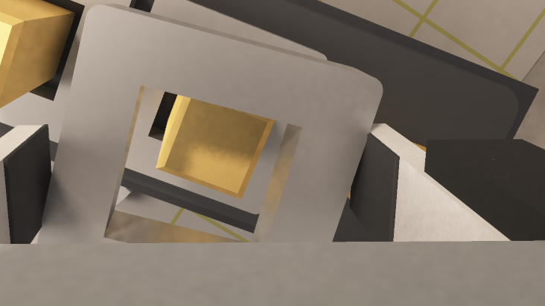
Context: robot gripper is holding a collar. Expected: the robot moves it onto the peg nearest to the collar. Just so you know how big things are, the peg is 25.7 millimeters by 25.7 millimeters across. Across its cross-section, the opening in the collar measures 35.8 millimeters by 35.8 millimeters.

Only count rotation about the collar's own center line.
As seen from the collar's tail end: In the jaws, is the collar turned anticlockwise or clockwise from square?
Clockwise

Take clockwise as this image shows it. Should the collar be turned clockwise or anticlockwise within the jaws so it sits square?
Anticlockwise

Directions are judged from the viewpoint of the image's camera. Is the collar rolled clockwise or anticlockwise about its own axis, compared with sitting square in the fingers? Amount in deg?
Clockwise, 15.2 deg
